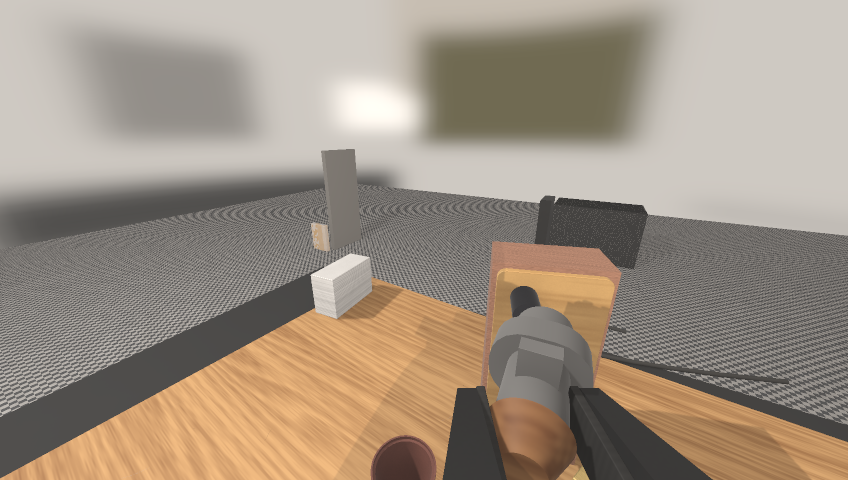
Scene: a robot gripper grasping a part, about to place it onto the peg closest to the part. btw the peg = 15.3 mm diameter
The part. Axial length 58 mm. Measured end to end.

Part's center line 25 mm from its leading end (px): [537, 373]
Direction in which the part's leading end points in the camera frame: [0.43, -0.29, 0.85]
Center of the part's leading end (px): [543, 330]

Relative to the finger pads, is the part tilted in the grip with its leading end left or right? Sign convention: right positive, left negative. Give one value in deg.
26
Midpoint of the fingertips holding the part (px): [523, 403]
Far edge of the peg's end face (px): [530, 329]

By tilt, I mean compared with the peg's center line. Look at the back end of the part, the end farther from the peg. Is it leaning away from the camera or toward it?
Toward it

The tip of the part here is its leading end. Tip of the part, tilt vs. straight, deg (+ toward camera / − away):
-5°
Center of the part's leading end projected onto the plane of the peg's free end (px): [533, 291]

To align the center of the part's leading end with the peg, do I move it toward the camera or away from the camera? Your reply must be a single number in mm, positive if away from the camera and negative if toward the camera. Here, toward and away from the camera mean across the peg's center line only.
14
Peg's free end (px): [527, 317]
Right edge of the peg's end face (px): [543, 315]

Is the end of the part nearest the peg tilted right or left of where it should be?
right
